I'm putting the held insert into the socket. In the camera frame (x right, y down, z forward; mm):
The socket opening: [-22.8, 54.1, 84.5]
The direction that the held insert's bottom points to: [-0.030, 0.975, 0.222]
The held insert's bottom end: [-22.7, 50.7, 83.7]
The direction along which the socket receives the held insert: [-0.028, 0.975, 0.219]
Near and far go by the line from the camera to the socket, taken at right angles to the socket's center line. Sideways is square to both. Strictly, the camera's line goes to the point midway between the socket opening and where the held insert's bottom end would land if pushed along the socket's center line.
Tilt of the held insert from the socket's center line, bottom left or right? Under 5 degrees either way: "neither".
neither

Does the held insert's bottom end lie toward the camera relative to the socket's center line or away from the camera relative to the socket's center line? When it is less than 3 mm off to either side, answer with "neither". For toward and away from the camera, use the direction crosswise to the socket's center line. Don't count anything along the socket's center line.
neither

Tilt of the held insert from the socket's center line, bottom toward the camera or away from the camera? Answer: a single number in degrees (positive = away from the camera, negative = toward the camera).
0
